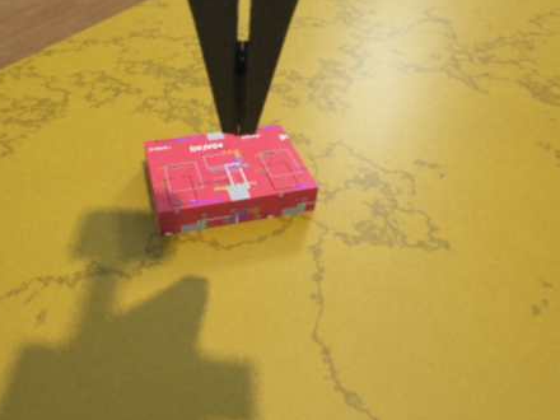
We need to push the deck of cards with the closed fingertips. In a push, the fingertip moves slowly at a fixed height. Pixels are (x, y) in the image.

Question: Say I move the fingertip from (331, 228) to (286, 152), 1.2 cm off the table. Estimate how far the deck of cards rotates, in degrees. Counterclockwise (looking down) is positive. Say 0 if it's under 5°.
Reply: 38
